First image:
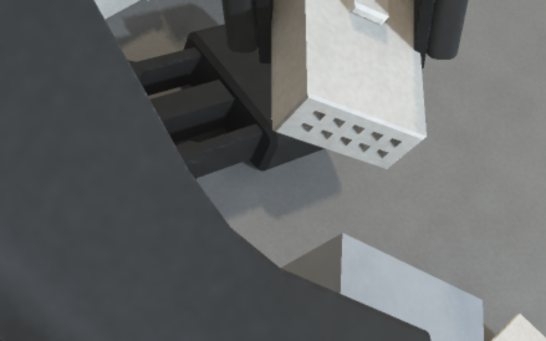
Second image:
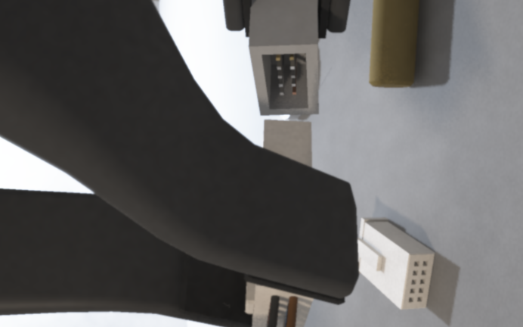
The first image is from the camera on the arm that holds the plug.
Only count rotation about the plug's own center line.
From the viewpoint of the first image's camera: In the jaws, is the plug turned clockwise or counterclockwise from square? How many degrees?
Clockwise, 32°
